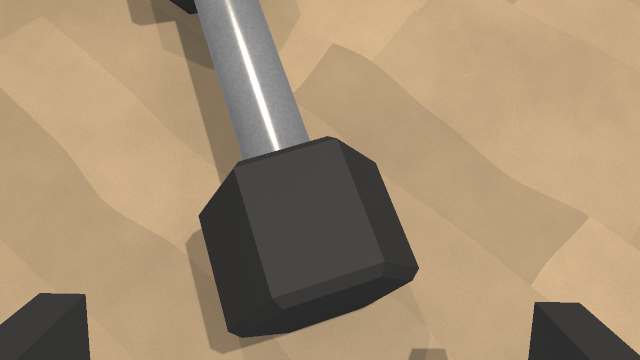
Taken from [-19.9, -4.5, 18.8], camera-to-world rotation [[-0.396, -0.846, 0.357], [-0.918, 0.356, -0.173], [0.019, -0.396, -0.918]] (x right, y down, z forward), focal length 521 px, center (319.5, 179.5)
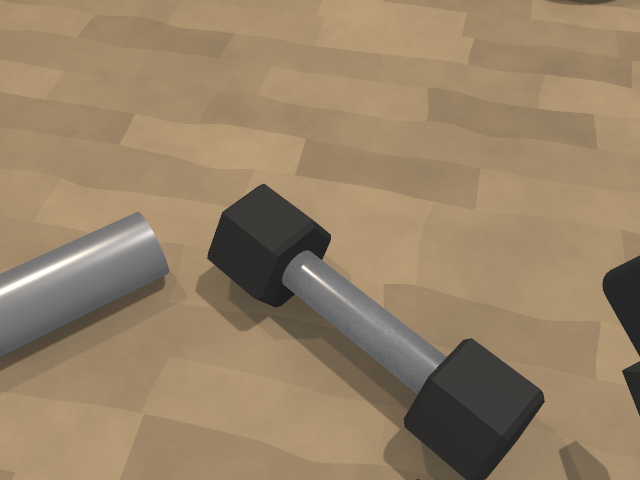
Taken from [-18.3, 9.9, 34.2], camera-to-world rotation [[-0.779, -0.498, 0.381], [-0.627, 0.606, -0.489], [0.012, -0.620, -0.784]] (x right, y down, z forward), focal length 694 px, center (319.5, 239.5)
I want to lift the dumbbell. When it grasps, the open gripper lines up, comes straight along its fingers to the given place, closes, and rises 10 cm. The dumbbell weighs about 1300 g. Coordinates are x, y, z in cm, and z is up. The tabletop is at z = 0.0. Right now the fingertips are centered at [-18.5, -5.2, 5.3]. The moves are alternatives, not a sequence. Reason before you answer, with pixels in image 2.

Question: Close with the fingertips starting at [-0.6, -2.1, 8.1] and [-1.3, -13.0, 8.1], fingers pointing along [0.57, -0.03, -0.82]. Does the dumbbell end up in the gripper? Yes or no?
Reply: Open fingertips: [182, 242] and [333, 128]
Their height above the table: 8.1 cm
Way in: clear.
Between the pads: nothing. They close 2.5 cm short of it.
Answer: No

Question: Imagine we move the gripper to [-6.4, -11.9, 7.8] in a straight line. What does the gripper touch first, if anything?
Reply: Path of the gripper's tip: [533, 446] to [397, 185]
Height above the table: 5.3 cm to 7.8 cm
Nothing is in the way.
Answer: Nothing

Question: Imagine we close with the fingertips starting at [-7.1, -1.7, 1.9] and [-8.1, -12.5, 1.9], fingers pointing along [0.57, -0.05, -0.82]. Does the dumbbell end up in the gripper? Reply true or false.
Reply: Open fingertips: [283, 386] and [417, 262]
Their height above the table: 1.9 cm
Way in: clear.
The fingers overlap it by 3.1 cm from their tips.
Width at the pads: 2.3 cm
Once gripped, the pads press on it head-on.
Weight: about 1300 g
Center of mass: [364, 321]
The pads can hold that.
Answer: true

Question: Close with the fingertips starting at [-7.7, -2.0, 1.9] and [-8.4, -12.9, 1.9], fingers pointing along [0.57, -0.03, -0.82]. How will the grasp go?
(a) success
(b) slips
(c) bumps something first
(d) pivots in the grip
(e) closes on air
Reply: Open fingertips: [297, 388] and [425, 261]
Their height above the table: 1.9 cm
Way in: clear.
The fingers overlap it by 3.2 cm from their tips.
Width at the pads: 2.3 cm
Once gripped, the pads press on it head-on.
Weight: about 1300 g
Center of mass: [364, 321]
The pads can hold that.
Answer: a

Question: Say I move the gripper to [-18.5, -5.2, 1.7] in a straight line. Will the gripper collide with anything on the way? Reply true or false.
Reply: Path of the gripper's tip: [533, 446] to [514, 475]
Height above the table: 5.3 cm to 1.7 cm
Nothing is in the way.
Answer: false
